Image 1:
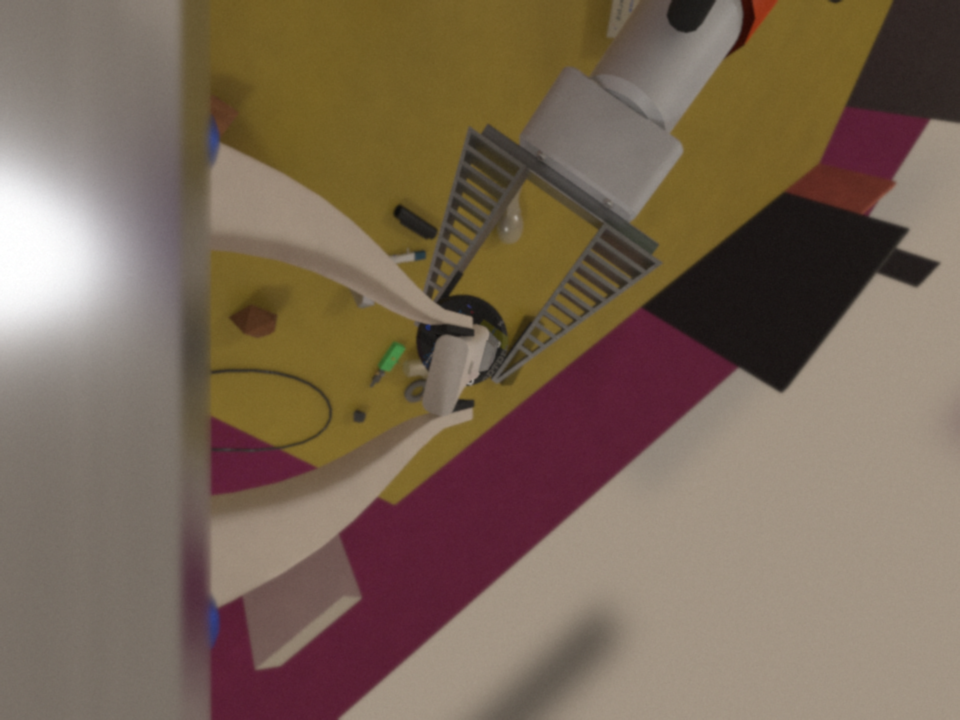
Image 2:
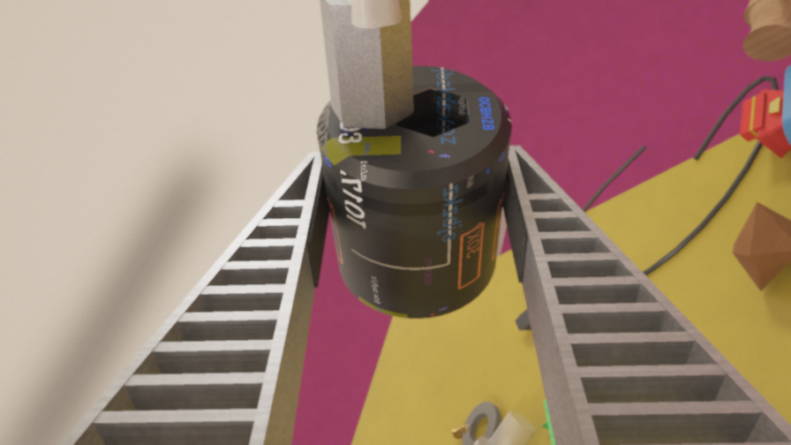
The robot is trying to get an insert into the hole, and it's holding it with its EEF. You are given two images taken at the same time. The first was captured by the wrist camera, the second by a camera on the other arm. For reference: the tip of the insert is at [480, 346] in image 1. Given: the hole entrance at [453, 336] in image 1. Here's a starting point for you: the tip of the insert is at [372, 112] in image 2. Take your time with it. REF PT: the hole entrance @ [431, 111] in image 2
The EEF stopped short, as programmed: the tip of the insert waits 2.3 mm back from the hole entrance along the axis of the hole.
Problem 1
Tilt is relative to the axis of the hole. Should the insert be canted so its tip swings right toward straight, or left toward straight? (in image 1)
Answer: Left

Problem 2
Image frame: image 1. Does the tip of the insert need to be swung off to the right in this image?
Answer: No.

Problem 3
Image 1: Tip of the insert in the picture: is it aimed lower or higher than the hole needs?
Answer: higher

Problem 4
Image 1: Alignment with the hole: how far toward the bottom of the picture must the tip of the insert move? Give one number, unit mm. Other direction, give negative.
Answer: -4.4

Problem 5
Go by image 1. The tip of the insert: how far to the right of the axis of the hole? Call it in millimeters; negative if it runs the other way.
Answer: 11.4

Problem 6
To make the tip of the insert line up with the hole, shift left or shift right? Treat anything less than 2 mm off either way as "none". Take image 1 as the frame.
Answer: left

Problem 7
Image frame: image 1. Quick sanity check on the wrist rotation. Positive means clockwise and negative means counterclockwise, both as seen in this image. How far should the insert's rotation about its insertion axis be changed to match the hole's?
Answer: 20°

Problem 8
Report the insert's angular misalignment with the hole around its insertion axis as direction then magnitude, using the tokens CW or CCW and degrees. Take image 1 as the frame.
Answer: CCW 20
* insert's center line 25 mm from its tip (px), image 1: [470, 354]
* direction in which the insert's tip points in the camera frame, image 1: [0.12, -0.16, 0.98]
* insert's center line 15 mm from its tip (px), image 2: [366, 37]
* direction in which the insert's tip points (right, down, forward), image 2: [0.05, 0.82, 0.57]
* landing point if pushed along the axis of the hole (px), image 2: [373, 122]
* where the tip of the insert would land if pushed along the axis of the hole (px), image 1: [480, 346]

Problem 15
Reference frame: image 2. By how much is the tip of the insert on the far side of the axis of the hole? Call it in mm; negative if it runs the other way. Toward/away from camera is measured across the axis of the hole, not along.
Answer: -2.8
